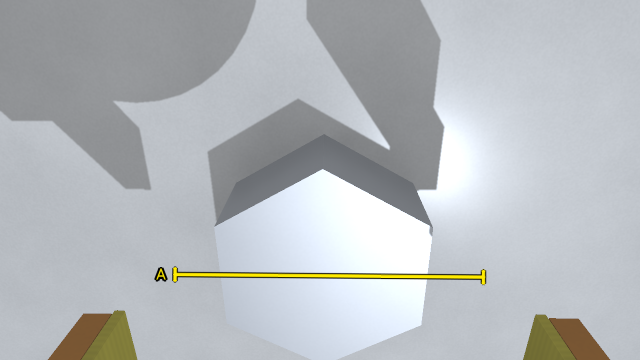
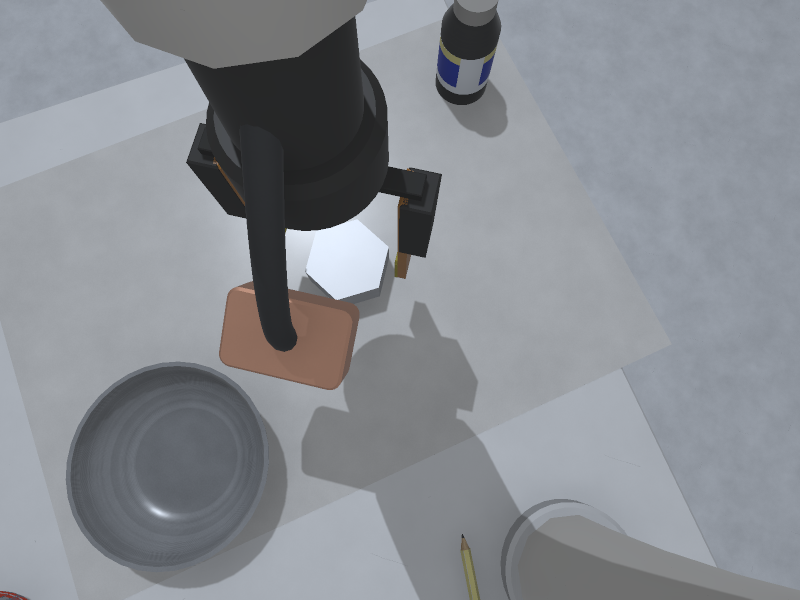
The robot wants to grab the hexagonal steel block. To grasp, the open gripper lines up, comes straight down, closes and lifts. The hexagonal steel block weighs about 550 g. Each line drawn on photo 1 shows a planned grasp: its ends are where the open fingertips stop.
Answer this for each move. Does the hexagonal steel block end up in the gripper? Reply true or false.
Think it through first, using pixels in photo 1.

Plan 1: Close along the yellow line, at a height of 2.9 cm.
Open fingertips: (175, 274) and (483, 277)
Way in: clear.
Between the pads: nothing. They close 0.2 cm short of it.
Answer: false
